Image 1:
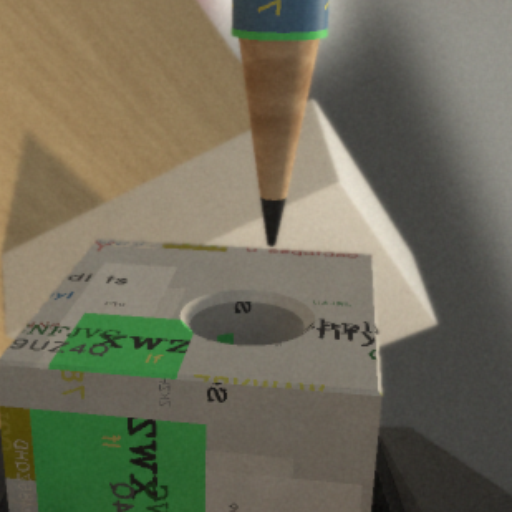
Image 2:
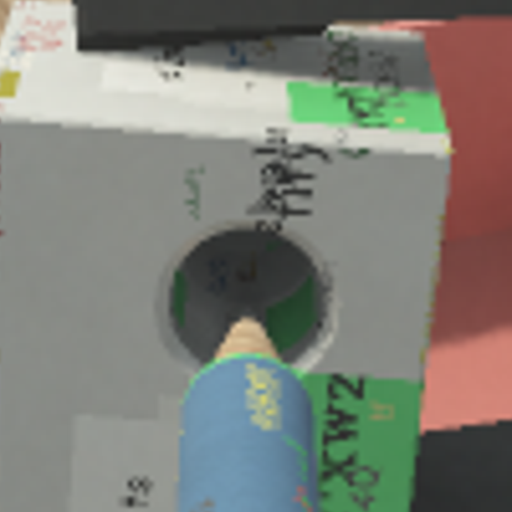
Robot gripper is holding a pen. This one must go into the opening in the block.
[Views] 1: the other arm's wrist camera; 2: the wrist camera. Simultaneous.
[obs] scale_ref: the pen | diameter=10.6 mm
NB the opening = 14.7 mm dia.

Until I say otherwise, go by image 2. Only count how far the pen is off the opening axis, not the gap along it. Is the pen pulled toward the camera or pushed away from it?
pulled
